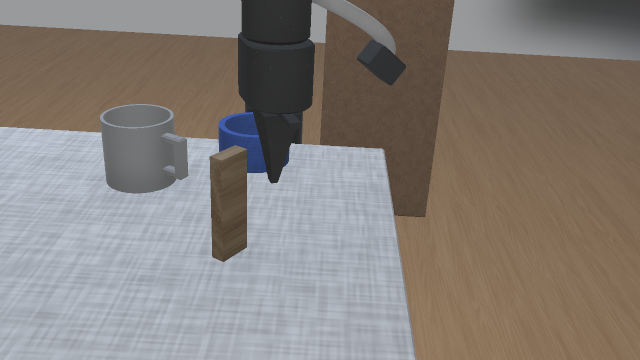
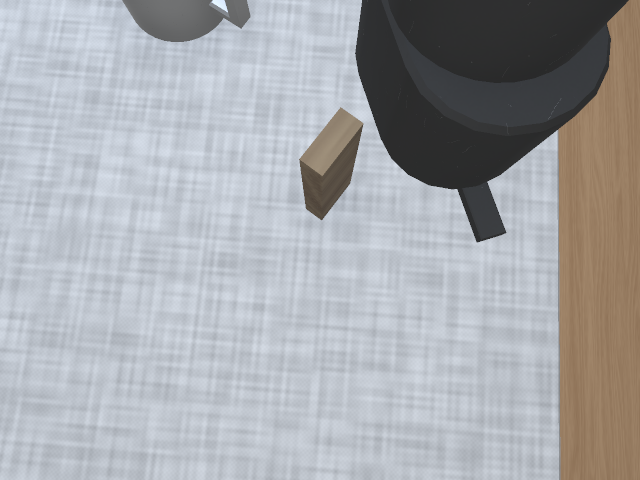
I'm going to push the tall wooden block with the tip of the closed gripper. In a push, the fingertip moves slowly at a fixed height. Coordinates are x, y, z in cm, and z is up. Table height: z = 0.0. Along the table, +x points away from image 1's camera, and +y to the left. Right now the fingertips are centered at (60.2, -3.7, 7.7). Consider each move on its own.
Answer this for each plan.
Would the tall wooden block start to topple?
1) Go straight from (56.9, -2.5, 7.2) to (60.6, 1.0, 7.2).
Yes.
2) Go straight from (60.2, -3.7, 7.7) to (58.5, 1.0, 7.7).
Yes.
